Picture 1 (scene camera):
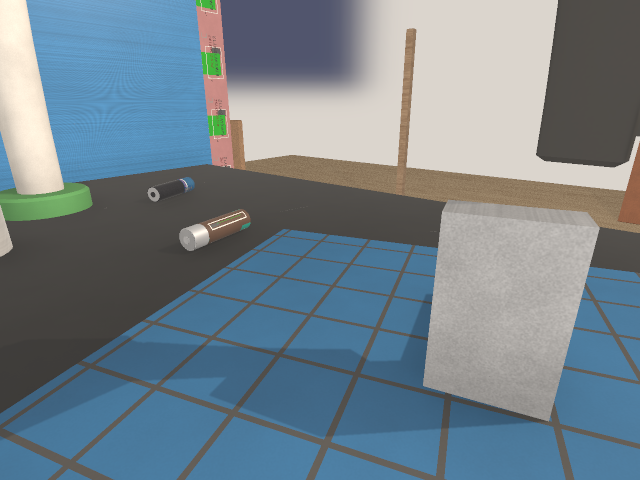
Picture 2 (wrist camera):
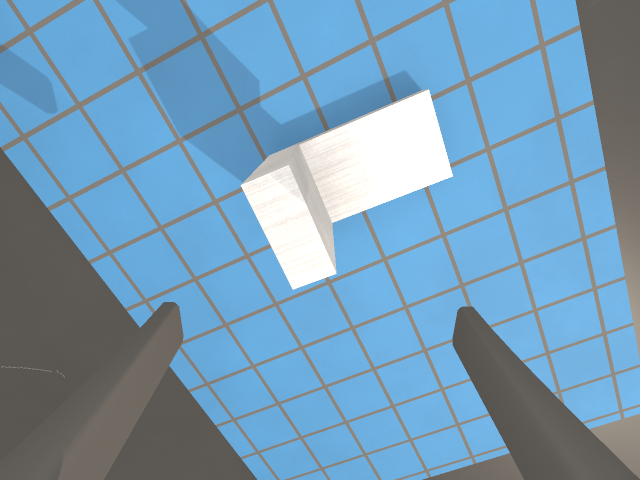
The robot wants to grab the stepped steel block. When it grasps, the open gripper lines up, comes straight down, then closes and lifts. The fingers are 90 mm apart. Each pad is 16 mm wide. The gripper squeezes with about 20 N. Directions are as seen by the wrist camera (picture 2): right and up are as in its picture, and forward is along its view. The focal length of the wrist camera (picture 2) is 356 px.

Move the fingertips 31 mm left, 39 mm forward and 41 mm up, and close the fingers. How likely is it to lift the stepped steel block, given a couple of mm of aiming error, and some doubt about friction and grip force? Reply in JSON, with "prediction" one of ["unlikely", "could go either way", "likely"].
{"prediction": "likely"}

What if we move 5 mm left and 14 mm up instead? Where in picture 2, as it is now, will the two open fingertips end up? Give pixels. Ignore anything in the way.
(165, 278) and (439, 282)

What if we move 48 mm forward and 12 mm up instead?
(221, 272) and (415, 275)

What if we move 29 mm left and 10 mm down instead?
(93, 353) and (366, 357)

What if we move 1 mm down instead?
(181, 324) and (454, 328)
